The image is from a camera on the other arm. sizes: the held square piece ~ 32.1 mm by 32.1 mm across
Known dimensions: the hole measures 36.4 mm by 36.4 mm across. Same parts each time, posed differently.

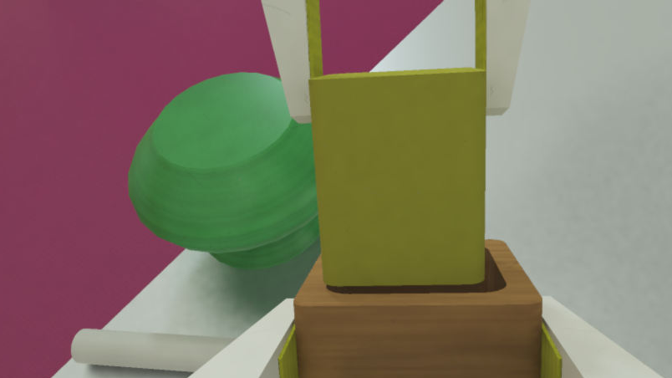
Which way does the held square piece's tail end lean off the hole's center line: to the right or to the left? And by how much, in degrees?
0 degrees
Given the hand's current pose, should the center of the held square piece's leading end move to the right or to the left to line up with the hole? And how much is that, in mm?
2 mm right
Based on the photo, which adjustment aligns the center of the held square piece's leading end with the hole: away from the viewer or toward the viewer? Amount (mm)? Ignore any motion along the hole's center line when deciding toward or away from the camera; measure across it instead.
2 mm away
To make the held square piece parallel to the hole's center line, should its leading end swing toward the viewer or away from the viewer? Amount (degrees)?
4 degrees toward
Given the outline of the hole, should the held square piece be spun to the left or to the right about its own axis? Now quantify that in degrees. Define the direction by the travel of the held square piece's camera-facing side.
0 degrees
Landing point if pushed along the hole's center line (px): (403, 268)

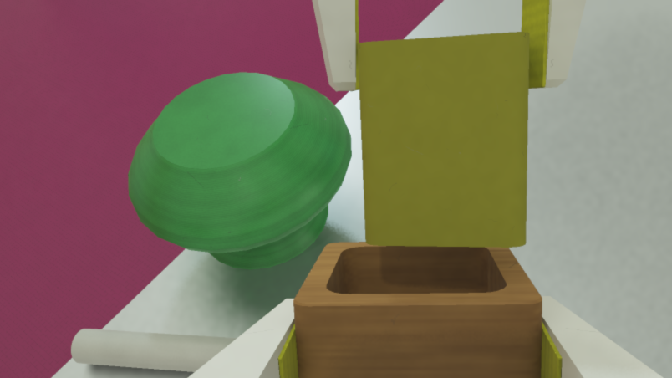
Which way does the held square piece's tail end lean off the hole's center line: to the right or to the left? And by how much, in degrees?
0 degrees
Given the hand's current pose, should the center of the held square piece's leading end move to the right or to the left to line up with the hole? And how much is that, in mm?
7 mm left
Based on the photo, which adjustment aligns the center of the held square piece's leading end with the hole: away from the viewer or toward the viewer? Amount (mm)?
2 mm toward
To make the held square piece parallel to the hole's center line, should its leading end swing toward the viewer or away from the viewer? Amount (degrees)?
0 degrees
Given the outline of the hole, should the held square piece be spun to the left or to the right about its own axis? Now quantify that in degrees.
7 degrees right
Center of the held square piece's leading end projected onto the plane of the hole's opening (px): (447, 263)

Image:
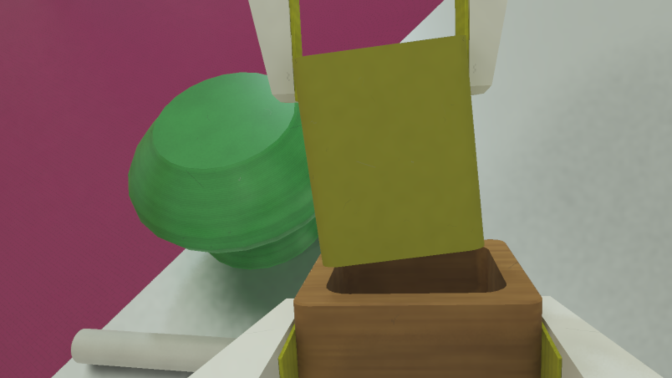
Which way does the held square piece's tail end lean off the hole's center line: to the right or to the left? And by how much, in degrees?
5 degrees left
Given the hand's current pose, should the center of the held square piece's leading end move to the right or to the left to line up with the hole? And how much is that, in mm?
3 mm right
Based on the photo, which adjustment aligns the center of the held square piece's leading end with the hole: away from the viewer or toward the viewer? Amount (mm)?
2 mm away
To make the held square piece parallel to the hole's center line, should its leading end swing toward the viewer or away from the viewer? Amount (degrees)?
0 degrees
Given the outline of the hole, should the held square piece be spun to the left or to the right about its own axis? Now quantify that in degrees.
5 degrees left
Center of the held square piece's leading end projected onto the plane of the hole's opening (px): (399, 268)

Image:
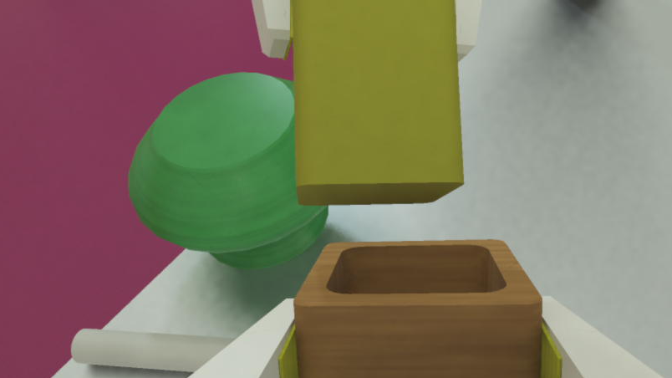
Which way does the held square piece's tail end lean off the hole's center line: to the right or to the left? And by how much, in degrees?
0 degrees
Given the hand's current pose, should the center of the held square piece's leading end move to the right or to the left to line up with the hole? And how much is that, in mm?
9 mm right
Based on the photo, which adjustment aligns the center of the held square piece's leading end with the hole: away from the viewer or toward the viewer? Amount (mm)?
4 mm away
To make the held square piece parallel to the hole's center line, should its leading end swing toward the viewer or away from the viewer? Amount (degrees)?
17 degrees away
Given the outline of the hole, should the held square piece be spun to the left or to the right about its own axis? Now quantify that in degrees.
11 degrees left
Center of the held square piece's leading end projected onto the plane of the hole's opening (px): (376, 272)

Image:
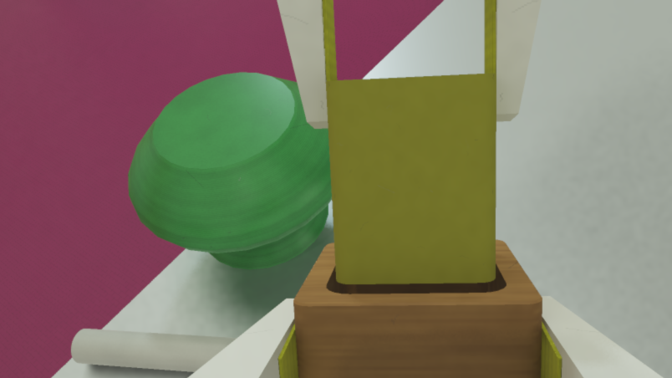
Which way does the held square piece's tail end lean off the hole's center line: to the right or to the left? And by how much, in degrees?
0 degrees
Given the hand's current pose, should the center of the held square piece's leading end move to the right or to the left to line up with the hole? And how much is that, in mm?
0 mm
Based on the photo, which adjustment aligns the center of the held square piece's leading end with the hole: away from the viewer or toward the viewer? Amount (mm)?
0 mm
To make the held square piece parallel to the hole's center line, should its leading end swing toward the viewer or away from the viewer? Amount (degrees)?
0 degrees
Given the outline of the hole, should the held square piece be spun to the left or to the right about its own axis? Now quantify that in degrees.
0 degrees
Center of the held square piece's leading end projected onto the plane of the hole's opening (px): (414, 266)

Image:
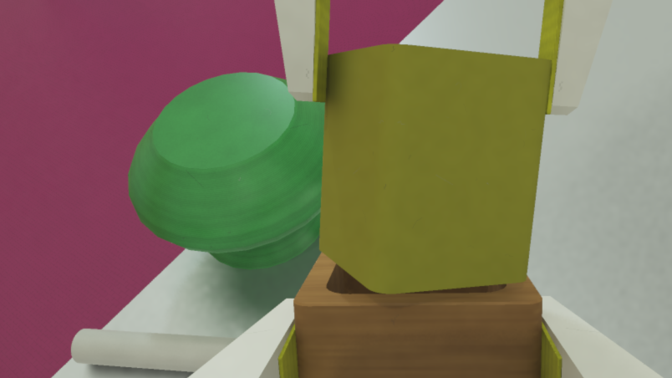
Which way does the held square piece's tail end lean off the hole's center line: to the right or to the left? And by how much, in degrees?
5 degrees right
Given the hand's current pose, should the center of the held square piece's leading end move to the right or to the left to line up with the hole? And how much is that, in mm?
0 mm
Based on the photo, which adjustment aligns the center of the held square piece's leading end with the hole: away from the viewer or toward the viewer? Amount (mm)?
13 mm away
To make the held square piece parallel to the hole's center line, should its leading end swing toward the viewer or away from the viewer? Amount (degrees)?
1 degree away
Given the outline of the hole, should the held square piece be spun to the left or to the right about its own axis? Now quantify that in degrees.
28 degrees left
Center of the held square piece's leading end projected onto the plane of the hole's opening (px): (416, 285)

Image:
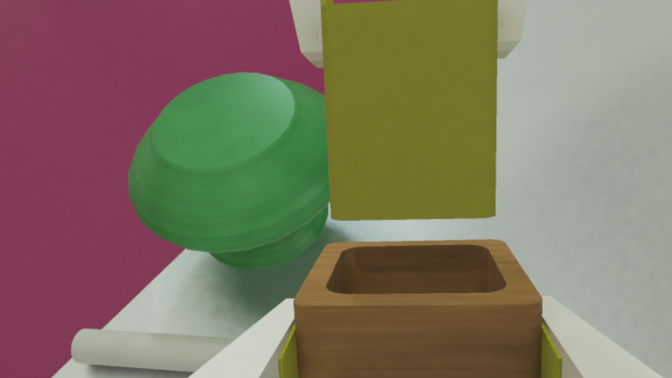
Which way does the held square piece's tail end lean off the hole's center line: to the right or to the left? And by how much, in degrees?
0 degrees
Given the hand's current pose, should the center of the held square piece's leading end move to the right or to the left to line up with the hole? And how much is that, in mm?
0 mm
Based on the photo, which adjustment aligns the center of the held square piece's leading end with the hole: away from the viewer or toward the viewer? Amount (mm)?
1 mm away
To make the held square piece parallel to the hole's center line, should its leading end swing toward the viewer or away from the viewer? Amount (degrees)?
0 degrees
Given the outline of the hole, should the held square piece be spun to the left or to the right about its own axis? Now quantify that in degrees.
0 degrees
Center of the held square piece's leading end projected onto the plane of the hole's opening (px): (413, 267)

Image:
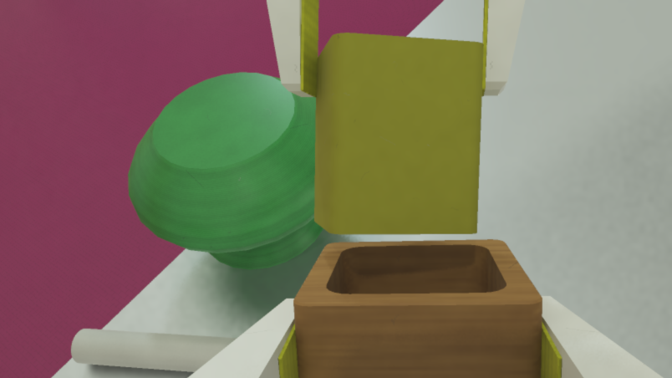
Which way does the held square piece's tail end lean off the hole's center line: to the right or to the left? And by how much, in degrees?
3 degrees right
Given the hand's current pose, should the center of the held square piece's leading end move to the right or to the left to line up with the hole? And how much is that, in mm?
5 mm right
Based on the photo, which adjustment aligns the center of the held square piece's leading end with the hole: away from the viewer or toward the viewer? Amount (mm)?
6 mm toward
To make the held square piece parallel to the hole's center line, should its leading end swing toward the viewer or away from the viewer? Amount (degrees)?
7 degrees away
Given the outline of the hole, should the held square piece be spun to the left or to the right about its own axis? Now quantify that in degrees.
17 degrees left
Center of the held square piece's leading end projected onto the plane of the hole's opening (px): (390, 259)
